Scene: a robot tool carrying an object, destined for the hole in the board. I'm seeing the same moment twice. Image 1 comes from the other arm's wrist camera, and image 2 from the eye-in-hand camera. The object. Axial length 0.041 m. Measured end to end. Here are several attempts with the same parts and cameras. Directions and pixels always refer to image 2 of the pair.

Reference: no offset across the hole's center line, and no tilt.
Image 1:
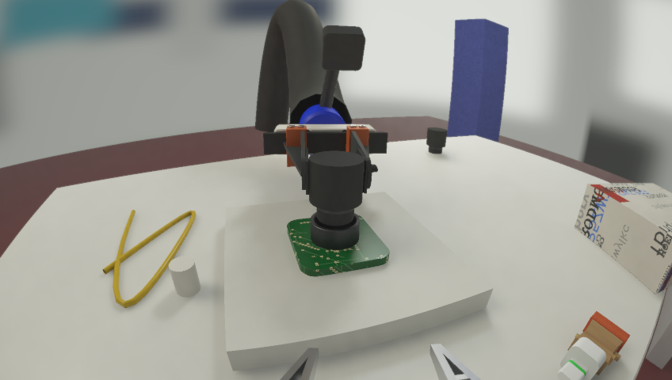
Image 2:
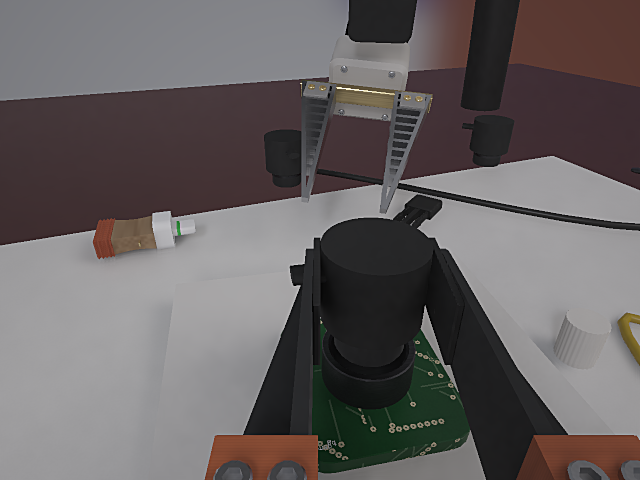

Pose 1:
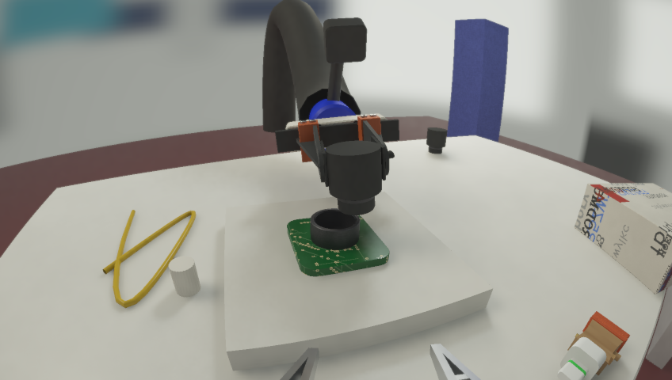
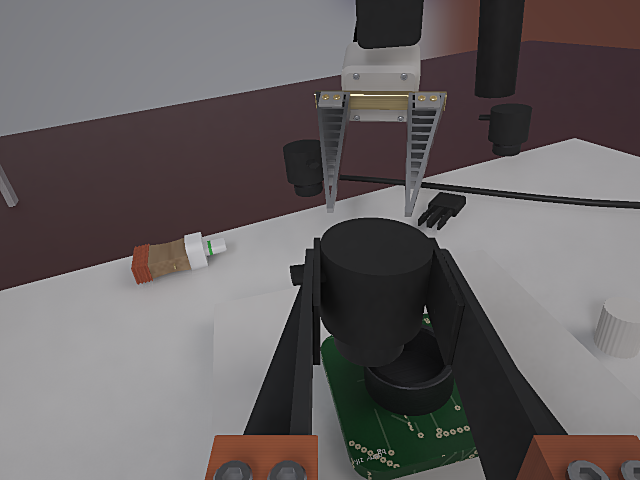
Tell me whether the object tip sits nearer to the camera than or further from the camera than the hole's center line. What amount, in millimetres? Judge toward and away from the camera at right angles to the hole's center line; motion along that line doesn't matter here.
Nearer, 3 mm

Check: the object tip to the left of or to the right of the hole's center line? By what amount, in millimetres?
Left, 14 mm

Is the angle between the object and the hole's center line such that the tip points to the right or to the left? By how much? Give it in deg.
Left, 6 degrees
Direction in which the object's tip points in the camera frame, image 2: [0.00, 0.86, 0.51]

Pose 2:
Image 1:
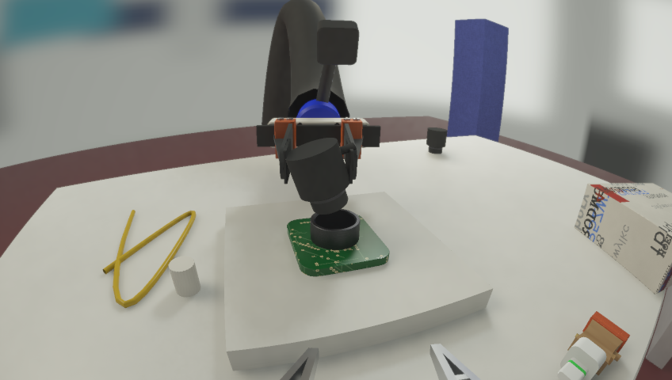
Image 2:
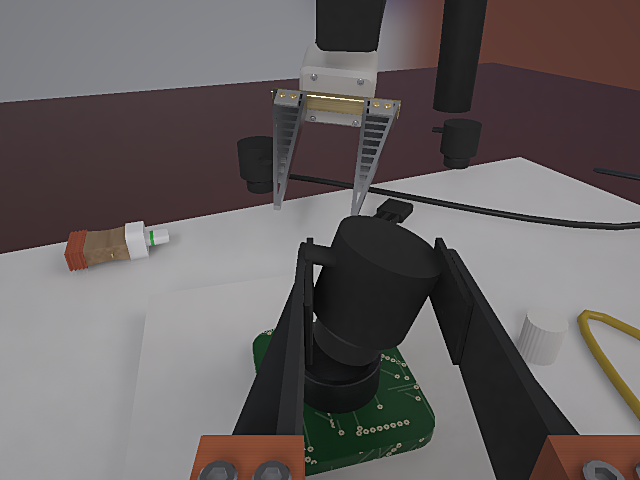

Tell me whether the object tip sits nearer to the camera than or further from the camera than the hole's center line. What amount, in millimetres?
Nearer, 4 mm

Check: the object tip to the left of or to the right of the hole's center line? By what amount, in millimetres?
Right, 3 mm

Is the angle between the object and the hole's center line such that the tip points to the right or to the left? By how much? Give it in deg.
Left, 18 degrees
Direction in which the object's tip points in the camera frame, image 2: [-0.32, 0.83, 0.45]
